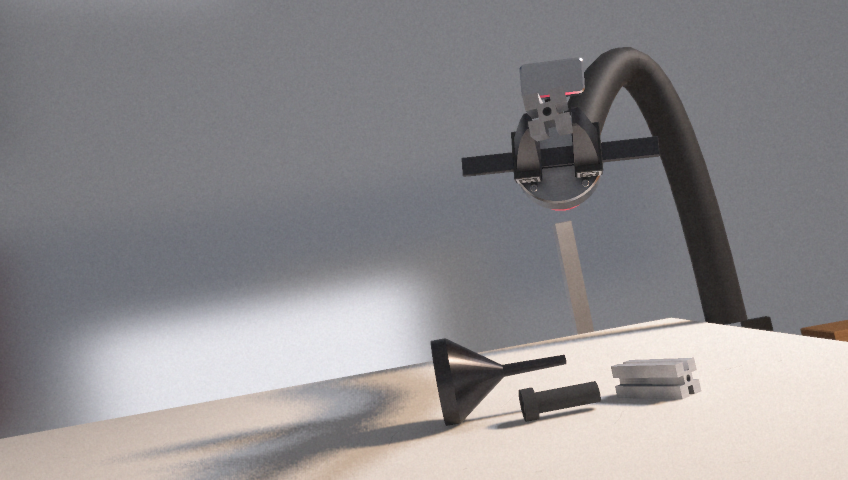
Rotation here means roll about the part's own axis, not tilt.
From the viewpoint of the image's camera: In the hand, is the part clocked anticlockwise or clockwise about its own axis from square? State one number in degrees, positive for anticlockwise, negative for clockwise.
7
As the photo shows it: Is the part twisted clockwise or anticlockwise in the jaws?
anticlockwise
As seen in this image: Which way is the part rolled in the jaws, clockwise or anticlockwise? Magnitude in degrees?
7° anticlockwise
